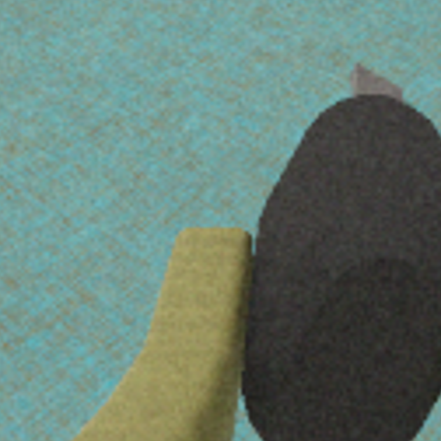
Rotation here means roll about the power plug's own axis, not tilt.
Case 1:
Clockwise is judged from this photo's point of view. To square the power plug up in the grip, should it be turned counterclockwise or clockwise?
counterclockwise

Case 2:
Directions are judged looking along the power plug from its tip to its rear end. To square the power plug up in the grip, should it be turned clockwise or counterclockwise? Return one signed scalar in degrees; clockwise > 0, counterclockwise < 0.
30
